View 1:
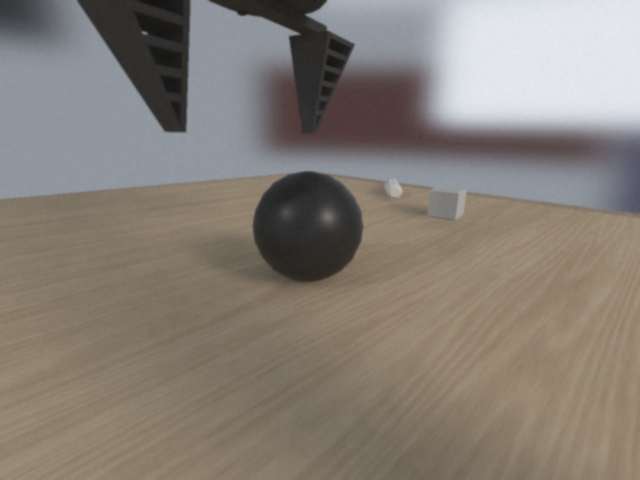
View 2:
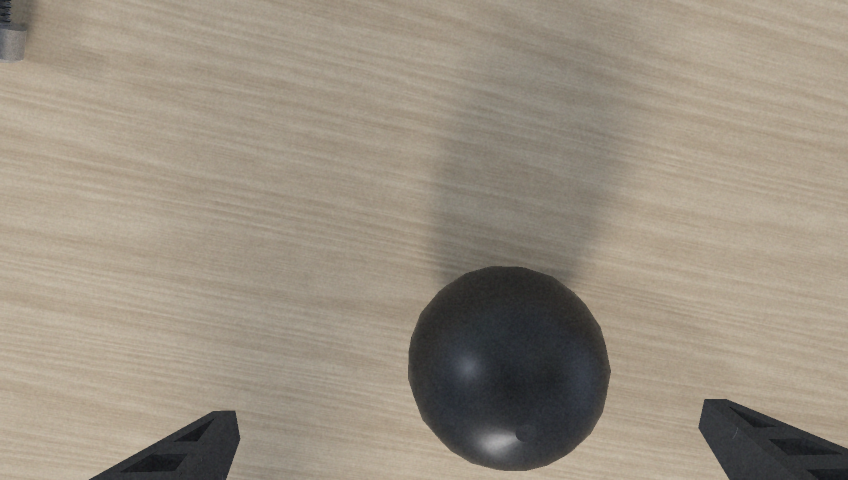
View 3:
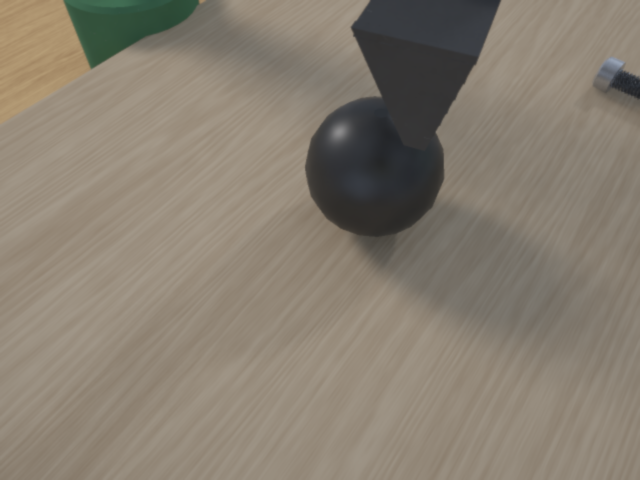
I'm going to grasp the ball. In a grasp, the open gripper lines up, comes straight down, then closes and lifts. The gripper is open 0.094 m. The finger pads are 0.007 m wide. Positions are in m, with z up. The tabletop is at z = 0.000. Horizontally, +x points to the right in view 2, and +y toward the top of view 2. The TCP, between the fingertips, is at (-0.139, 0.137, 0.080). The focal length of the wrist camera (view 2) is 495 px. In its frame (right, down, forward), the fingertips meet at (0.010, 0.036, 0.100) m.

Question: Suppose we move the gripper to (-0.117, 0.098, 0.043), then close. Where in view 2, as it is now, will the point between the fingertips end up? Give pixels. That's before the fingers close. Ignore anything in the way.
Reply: (525, 441)

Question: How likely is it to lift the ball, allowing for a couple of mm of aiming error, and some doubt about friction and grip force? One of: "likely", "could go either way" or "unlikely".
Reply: unlikely
